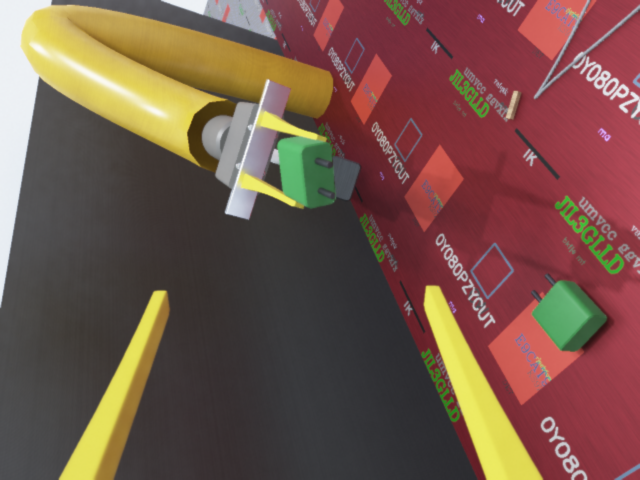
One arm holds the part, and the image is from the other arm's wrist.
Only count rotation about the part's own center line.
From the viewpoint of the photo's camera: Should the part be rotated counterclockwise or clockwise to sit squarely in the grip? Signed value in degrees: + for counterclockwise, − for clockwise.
-27
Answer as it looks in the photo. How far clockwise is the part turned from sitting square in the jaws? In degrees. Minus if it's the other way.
-27
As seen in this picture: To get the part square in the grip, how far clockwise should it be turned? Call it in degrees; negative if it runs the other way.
+27
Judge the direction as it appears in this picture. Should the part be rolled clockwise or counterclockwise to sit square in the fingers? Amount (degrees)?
Clockwise, 27°
